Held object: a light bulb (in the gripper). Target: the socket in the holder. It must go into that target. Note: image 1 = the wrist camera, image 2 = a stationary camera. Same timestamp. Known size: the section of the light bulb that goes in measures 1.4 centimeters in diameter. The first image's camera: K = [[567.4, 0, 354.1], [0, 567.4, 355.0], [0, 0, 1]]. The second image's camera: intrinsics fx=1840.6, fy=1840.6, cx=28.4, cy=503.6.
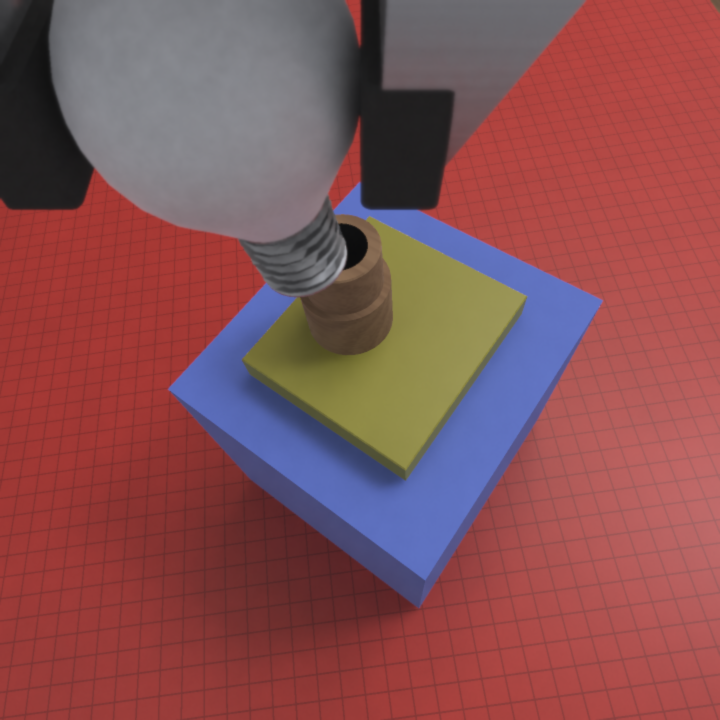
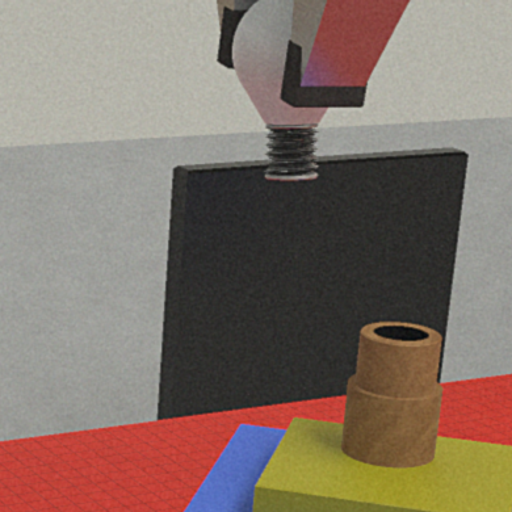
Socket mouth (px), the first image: (338, 246)
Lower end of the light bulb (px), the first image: (304, 261)
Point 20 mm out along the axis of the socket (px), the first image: (328, 189)
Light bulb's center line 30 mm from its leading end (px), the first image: (223, 97)
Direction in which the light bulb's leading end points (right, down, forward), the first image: [0.21, 0.44, 0.87]
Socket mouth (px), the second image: (401, 333)
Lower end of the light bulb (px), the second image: (291, 178)
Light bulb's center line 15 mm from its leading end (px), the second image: (292, 118)
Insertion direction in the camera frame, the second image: [-0.03, 0.93, 0.37]
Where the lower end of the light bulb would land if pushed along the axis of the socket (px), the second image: (276, 342)
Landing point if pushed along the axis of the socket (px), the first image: (337, 382)
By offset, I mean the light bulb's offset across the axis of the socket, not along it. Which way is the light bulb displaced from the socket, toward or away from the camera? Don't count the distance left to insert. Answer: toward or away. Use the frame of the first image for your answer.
toward
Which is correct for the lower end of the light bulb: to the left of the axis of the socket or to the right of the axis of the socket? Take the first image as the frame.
Left
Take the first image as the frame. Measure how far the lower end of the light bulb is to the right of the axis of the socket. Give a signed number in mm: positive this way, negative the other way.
-6.8
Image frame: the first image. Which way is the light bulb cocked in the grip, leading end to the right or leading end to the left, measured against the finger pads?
Right
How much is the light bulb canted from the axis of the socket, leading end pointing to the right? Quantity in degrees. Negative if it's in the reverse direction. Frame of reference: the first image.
7
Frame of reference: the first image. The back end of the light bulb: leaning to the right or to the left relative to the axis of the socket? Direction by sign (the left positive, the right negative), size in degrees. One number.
7
